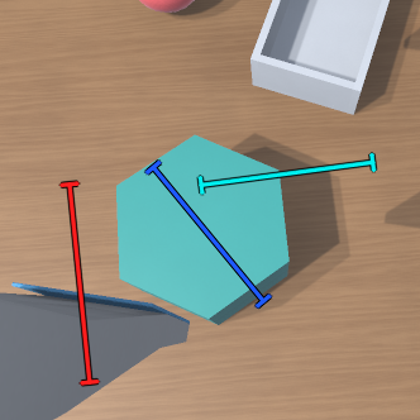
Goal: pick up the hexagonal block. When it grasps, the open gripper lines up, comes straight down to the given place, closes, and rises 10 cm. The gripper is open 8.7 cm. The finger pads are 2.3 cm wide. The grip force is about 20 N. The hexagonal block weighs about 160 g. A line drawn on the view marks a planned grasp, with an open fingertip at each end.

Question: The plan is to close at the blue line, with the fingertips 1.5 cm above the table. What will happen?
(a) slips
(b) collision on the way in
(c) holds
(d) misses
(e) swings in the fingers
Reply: c
